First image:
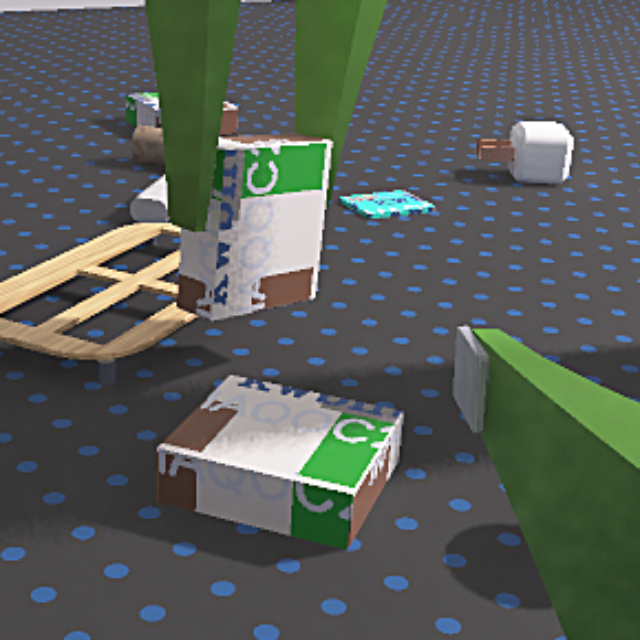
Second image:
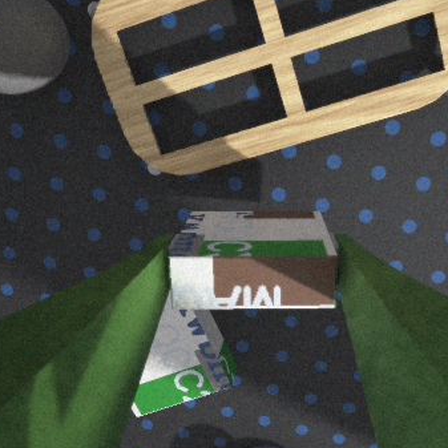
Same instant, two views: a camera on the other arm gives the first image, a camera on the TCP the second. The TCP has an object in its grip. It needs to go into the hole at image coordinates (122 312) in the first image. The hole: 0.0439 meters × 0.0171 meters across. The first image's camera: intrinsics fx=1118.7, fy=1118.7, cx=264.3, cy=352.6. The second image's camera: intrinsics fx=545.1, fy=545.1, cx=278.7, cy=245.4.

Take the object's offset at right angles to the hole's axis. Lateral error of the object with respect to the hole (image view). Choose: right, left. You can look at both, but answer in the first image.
Right
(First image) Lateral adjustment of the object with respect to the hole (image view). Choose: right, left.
Left
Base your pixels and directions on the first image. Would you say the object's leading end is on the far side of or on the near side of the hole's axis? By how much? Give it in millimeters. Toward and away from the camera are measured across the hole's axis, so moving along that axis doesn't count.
17.4 mm to the near side
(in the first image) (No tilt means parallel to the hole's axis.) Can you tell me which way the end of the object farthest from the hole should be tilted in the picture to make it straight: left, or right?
Left
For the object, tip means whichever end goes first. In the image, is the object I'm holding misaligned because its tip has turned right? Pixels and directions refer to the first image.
No
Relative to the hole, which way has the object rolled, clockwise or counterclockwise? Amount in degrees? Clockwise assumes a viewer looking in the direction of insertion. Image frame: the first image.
17° clockwise
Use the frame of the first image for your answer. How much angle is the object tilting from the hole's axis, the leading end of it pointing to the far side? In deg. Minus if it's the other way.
-5
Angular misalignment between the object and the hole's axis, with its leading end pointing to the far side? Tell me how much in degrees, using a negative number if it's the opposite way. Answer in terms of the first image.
-5
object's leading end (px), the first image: (248, 303)
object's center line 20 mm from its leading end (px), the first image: (254, 232)
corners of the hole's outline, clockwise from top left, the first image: (52, 332), (139, 284), (186, 295), (103, 345)
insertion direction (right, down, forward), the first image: [-0.04, 0.91, 0.42]
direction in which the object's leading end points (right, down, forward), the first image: [-0.09, 0.94, 0.33]
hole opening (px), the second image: (214, 111)
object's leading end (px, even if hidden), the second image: (256, 231)
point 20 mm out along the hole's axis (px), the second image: (200, 118)
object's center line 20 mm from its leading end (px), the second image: (255, 251)
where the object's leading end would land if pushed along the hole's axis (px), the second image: (259, 222)
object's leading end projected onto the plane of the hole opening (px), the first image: (246, 338)
